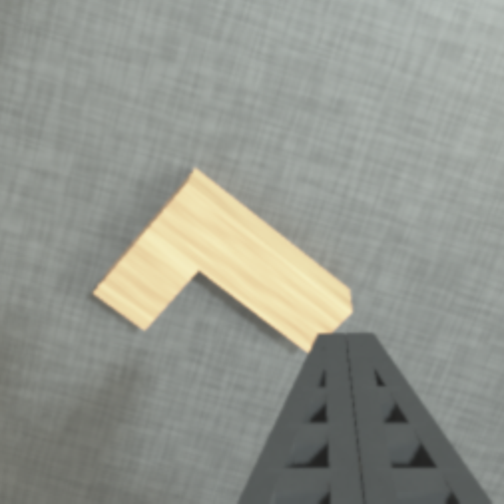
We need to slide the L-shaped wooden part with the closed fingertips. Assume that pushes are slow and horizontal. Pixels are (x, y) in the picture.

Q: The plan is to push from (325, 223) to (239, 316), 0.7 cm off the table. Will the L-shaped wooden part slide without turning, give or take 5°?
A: No
